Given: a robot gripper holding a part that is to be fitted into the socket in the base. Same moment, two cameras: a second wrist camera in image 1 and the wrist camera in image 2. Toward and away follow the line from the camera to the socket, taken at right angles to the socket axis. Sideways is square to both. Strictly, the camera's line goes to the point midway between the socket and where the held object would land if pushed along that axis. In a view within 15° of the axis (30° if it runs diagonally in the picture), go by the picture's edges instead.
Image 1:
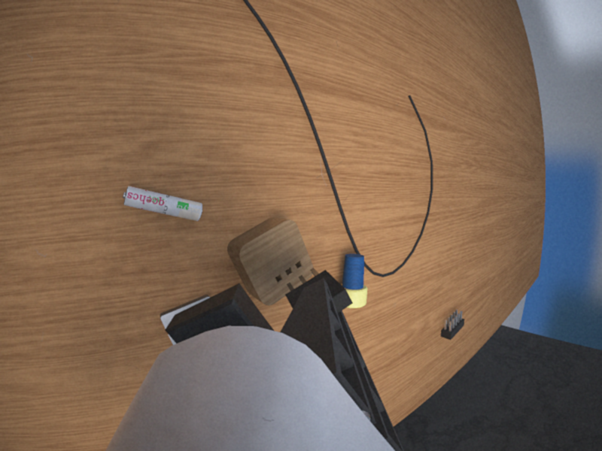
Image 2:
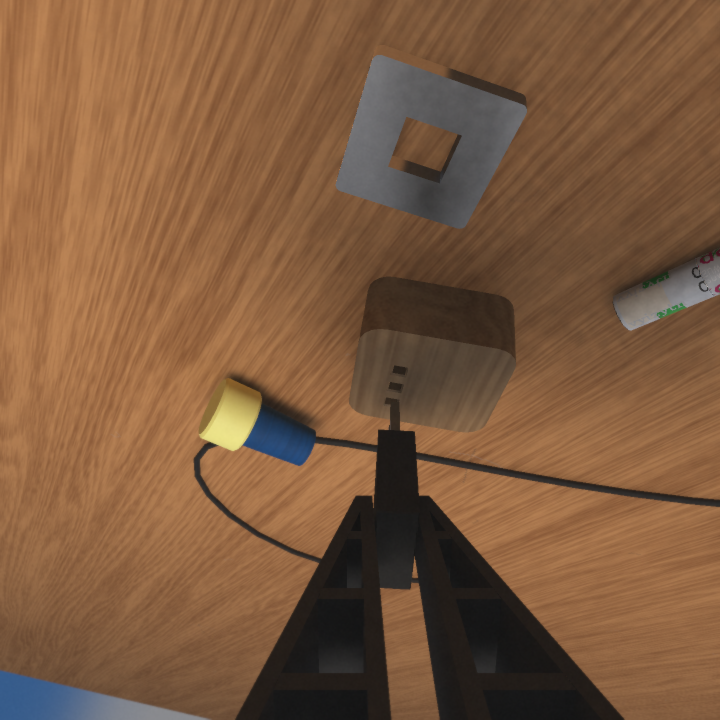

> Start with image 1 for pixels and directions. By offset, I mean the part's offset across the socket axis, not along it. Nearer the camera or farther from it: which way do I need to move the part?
Farther from it.
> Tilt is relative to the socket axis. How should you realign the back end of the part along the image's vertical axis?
Tilt it up
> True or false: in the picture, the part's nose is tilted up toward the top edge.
True
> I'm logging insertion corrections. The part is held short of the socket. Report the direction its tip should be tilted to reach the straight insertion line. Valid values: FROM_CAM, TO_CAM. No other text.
TO_CAM
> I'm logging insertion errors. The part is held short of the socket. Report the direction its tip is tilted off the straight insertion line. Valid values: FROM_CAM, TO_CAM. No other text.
FROM_CAM
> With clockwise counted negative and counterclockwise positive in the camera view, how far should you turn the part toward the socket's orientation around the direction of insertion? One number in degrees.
-6°
